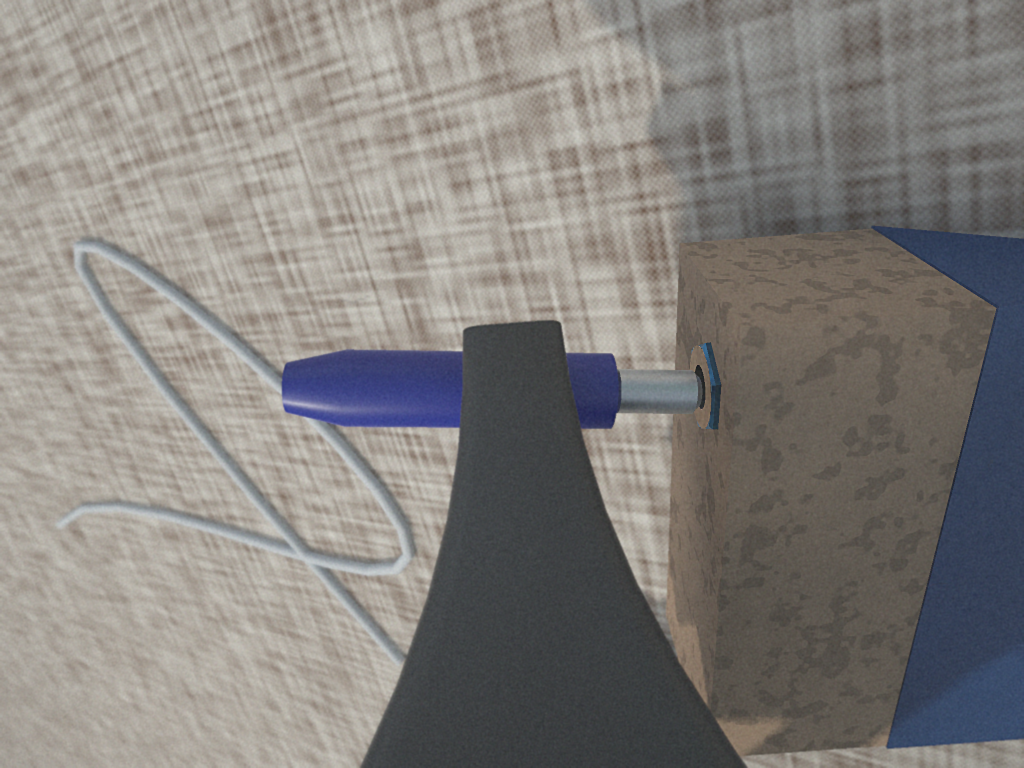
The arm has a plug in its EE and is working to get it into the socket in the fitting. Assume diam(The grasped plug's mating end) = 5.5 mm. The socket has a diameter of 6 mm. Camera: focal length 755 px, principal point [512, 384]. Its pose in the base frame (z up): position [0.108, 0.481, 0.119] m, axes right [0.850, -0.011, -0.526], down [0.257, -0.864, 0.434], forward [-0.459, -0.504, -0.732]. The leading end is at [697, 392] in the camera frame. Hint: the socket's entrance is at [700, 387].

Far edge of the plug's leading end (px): [692, 392]
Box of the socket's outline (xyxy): [694, 364, 705, 409]
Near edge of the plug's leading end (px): [702, 391]
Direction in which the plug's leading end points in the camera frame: [1.00, 0.01, 0.07]
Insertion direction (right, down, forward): [1.00, -0.08, -0.01]
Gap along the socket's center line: 2.0 mm
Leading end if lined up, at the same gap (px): [685, 388]
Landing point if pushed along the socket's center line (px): [713, 390]
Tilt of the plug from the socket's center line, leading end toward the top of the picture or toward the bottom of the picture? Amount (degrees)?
Down, 5°
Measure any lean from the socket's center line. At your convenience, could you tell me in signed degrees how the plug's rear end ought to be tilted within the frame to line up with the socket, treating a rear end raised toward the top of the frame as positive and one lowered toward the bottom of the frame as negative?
-5°
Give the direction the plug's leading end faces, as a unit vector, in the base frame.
[0.82, -0.06, -0.57]
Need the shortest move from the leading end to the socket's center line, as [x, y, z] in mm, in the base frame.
[-3.1, -2.9, -5.0]
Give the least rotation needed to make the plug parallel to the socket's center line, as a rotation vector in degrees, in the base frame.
[4, -1, 5]
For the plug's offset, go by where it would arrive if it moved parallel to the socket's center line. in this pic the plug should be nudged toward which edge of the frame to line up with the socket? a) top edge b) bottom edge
a
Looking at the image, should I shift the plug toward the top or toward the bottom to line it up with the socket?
Shift it toward the top of the image.
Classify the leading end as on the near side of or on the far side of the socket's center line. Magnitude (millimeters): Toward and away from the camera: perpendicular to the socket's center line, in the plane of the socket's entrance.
Near side, 6.5 mm
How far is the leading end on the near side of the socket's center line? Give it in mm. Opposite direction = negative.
6.5
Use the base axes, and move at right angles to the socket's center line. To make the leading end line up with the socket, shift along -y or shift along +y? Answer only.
-y
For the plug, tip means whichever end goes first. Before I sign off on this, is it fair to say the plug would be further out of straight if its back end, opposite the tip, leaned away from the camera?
No
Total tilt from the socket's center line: 7°
